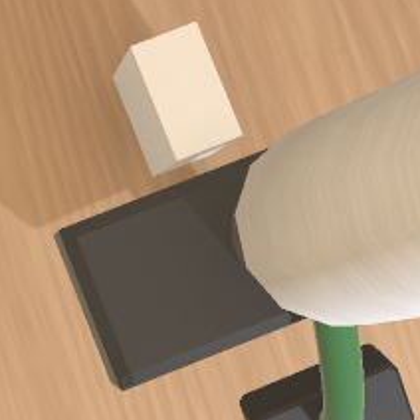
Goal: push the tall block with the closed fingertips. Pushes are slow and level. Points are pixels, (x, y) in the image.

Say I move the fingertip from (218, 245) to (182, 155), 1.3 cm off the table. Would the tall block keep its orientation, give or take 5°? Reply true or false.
true
